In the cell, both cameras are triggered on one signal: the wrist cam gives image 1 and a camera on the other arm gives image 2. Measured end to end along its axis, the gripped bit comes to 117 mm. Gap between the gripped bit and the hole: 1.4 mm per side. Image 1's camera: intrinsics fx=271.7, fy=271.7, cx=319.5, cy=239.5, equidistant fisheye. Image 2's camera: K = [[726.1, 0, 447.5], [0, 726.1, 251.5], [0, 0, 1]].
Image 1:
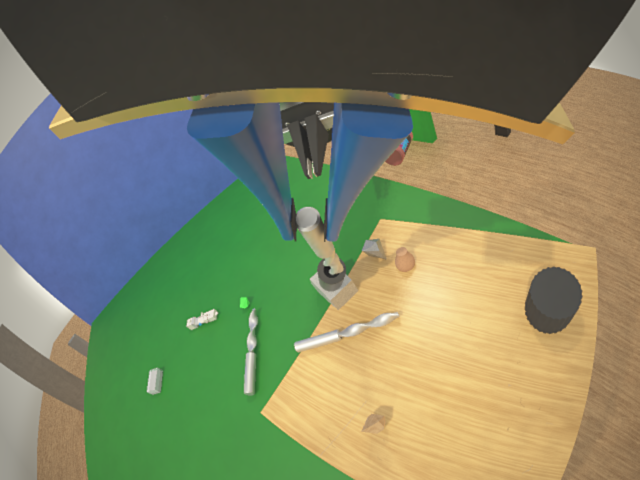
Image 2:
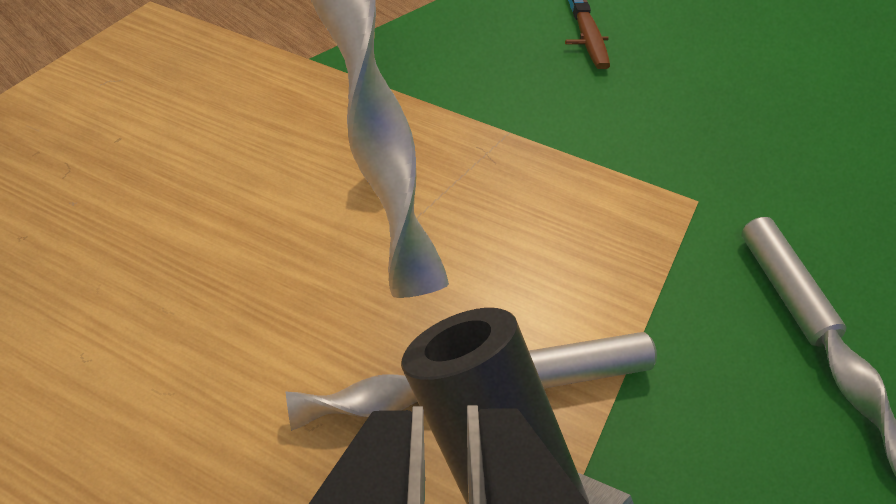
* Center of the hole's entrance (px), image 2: (457, 340)
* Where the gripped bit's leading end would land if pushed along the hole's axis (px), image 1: (335, 273)
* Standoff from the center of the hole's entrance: 12.6 mm
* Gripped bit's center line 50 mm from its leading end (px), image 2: (358, 56)
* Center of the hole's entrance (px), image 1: (331, 269)
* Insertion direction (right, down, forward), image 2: [0.37, 0.87, 0.33]

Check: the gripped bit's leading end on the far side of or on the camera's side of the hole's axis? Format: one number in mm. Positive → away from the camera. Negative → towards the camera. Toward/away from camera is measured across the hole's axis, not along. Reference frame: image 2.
3.9

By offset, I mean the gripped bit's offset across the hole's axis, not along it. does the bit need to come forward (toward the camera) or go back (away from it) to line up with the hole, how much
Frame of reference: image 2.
forward, 3.9 mm
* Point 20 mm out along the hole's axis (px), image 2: (422, 259)
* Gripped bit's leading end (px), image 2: (420, 289)
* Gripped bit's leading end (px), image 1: (336, 270)
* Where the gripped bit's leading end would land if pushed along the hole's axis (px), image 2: (442, 338)

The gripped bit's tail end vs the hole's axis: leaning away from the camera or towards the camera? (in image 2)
Towards

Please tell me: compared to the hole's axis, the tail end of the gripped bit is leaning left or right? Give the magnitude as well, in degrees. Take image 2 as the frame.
Right, 9 deg

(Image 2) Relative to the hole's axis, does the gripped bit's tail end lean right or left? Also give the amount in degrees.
Right, 9 deg
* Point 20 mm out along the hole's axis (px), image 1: (332, 265)
